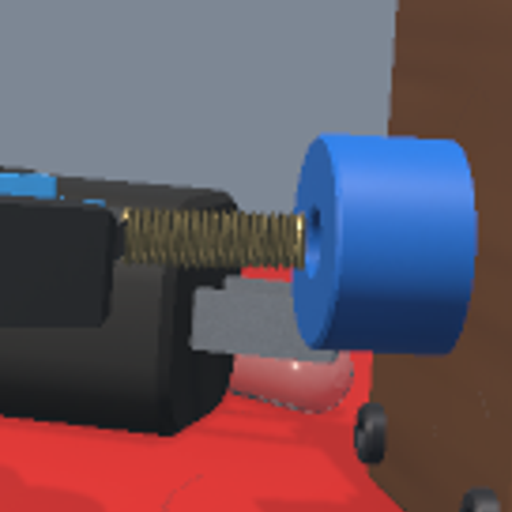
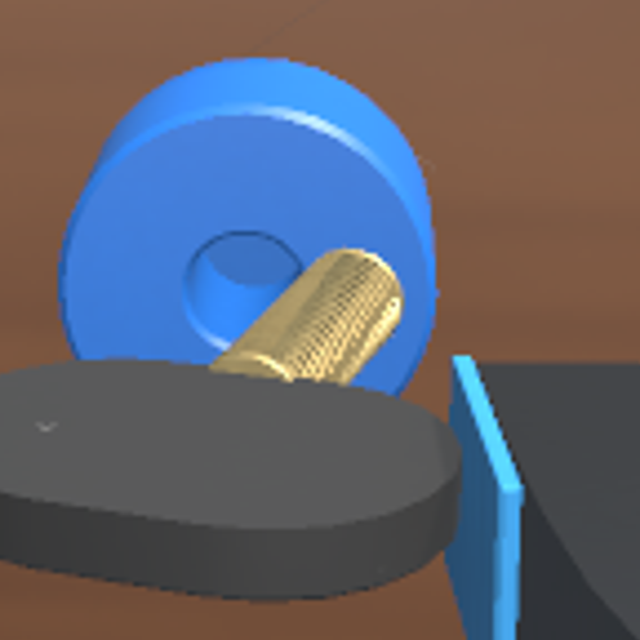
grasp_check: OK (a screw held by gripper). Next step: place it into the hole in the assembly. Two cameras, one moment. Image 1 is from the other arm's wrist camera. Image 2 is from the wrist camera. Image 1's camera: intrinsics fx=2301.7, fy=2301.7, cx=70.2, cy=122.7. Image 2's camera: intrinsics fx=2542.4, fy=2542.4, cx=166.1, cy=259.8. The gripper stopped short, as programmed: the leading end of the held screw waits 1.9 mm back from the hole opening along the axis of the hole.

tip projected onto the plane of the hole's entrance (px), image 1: (326, 242)
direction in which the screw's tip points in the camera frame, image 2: [0.36, -0.30, 0.88]
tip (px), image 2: (354, 297)
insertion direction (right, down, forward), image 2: [0.08, -0.27, 0.96]
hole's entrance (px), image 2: (245, 292)
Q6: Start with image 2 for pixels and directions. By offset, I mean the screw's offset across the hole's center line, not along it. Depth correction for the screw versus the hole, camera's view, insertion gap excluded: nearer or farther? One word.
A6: farther
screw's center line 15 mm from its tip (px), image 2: (246, 411)
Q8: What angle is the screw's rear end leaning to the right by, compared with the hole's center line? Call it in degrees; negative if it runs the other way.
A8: -17
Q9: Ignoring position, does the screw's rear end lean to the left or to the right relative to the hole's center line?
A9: left
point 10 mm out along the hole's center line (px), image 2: (234, 357)
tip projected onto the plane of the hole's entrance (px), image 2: (355, 285)
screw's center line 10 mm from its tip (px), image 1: (181, 237)
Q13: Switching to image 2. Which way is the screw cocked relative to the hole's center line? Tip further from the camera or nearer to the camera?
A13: nearer
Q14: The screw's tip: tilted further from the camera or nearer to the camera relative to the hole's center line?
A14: nearer
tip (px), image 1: (304, 241)
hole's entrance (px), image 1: (313, 241)
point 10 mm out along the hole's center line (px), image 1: (194, 235)
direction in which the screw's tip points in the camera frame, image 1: [0.98, 0.02, -0.19]
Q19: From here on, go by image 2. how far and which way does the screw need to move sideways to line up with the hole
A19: 5 mm left
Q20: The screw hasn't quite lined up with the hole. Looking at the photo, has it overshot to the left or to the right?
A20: It has overshot to the right.
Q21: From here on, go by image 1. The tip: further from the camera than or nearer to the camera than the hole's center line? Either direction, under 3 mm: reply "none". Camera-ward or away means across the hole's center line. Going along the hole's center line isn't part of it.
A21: nearer
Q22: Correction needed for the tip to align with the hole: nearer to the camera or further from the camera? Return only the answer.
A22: further
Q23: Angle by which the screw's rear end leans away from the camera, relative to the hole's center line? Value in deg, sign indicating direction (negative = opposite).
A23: 17
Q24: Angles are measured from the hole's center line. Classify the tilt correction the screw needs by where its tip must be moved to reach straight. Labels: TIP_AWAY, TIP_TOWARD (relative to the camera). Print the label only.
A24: TIP_AWAY
